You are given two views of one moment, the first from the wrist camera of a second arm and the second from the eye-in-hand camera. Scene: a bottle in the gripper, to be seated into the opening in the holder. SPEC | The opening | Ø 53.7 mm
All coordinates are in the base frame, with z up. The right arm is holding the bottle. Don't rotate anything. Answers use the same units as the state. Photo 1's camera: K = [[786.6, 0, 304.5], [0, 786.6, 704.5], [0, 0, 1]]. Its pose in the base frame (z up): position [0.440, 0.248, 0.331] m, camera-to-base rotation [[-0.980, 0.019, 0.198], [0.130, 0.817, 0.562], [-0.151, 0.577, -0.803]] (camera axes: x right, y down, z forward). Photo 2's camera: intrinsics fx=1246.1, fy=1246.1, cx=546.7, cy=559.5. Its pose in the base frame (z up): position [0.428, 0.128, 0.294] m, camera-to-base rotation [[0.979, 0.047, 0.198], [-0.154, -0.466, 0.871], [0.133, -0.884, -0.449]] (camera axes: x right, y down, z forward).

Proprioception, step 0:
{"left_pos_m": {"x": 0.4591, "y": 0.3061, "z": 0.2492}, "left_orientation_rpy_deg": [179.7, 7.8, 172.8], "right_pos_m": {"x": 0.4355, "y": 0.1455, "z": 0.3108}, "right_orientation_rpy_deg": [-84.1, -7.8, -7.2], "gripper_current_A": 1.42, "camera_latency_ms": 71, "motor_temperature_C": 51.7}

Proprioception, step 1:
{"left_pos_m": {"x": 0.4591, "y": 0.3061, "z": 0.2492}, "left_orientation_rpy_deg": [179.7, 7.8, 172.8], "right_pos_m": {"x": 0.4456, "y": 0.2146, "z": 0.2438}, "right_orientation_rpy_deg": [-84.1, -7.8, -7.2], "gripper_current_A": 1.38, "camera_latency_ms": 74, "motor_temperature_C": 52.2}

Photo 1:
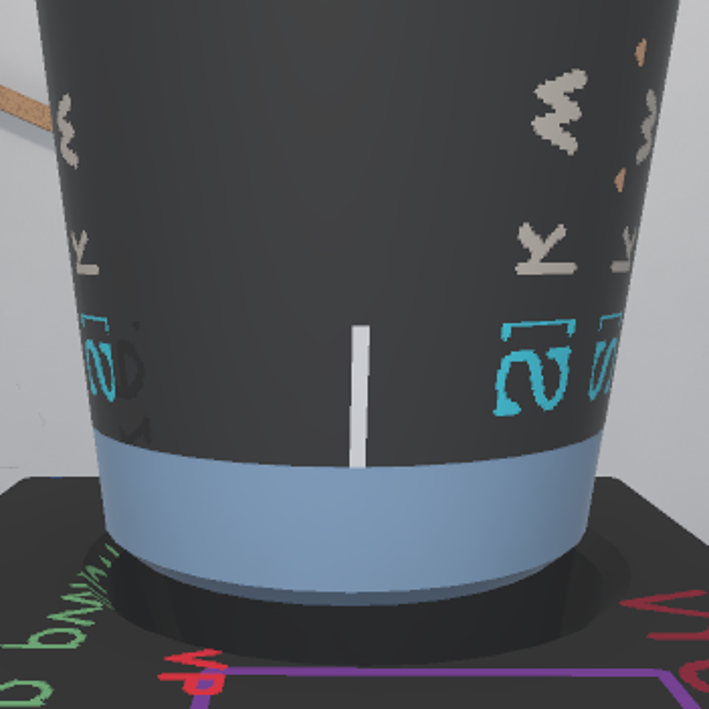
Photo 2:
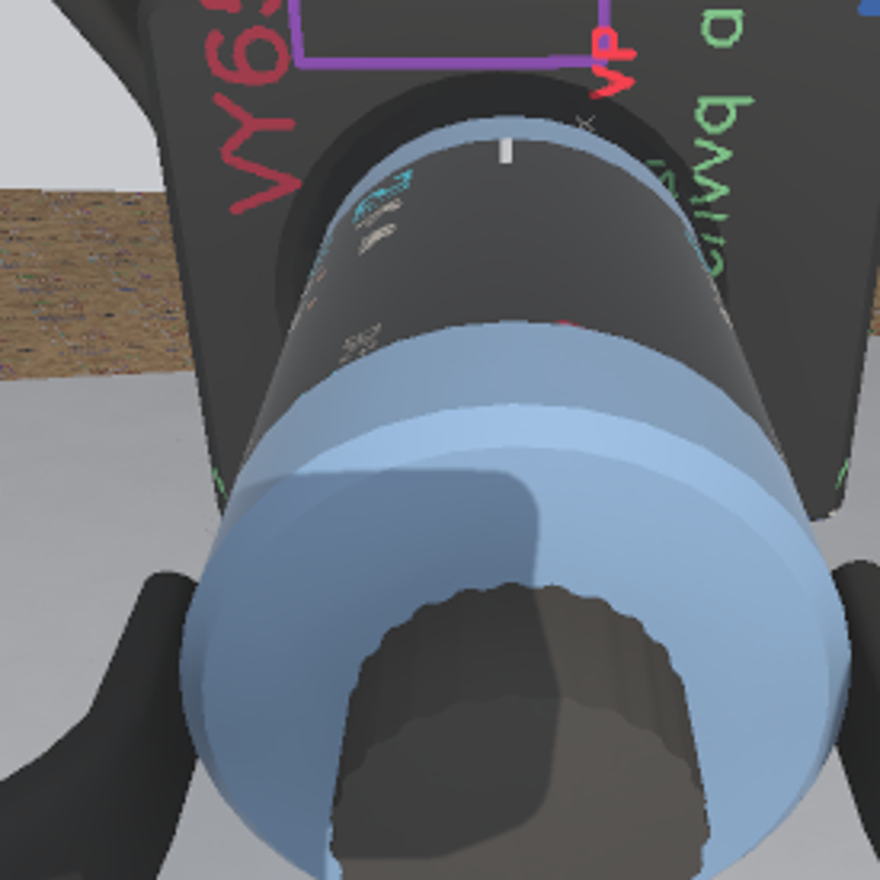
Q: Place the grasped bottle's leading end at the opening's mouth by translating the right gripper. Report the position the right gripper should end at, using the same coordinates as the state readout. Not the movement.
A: {"x": 0.4448, "y": 0.2173, "z": 0.2439}
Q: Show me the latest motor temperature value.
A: 52.2 C
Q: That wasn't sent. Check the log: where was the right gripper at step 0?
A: {"x": 0.4355, "y": 0.1455, "z": 0.3108}
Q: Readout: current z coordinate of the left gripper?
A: 0.2492 m
